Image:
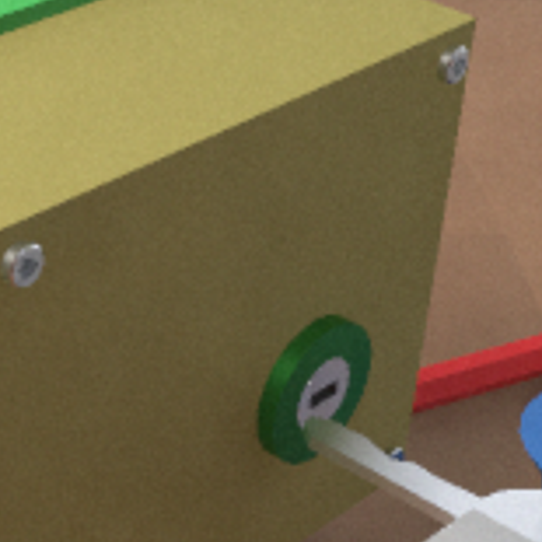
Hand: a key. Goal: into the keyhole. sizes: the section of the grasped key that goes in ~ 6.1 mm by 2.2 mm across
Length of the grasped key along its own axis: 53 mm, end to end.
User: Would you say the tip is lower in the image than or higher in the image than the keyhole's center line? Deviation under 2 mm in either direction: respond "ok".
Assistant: lower
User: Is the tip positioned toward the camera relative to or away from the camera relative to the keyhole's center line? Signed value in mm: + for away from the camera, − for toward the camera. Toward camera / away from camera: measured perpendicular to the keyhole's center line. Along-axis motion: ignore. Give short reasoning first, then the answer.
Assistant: Tip at [307, 425], keyhole at [323, 394]
Gap along the axis ≈ 4.6 mm
Pushed straight in, it lands at [283, 411]
Its miss has a component of 27.2 px toward the camera
Scale that way ≈ 3.24 px/mm
Offset = 27.2 / 3.24 = 8.4 mm
Answer: -8.4
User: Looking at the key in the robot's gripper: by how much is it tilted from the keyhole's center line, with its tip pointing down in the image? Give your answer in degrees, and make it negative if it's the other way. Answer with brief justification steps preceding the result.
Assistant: Tip at [307, 425]
20 mm back along its center line: [419, 487]
If it were straight, that would be at [419, 487]
The difference has a component of 0.0 px down in the image
At about 7.22 px/mm, that's 0.0 / 7.22 = 0.0 mm
Its tail end leans asin(0.0 / 20) = 0° that way
Answer: 0
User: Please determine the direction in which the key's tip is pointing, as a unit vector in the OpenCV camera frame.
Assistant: [-0.72, -0.41, 0.56]
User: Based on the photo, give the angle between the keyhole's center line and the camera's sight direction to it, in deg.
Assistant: 62 deg
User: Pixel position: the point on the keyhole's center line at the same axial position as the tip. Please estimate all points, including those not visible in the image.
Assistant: [347, 407]
